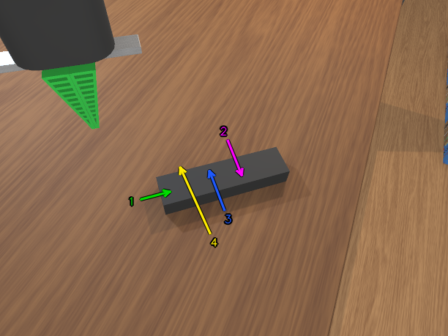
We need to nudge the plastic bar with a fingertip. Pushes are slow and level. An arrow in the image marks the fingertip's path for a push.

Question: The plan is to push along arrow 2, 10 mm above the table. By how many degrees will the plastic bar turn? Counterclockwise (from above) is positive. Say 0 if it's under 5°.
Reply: -19
